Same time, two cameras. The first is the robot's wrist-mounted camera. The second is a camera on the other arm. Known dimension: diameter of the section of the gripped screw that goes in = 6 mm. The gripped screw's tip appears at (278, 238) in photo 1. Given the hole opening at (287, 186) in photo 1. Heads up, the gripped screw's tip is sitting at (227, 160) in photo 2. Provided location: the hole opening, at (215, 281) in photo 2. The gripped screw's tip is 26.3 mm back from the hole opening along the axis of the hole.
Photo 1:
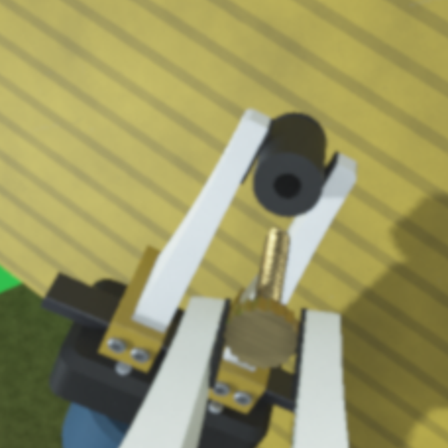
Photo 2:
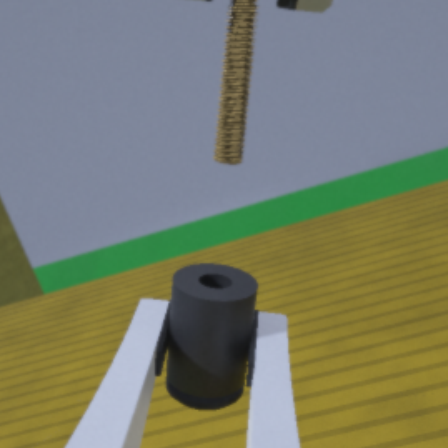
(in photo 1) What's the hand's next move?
It's lined up and straight, so slide it straight in.
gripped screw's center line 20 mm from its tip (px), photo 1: (269, 288)
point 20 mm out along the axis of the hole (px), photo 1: (280, 224)
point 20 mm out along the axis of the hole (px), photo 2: (224, 191)
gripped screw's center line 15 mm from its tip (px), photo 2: (236, 80)
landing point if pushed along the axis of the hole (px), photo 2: (215, 281)
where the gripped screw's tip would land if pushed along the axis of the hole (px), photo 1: (287, 186)
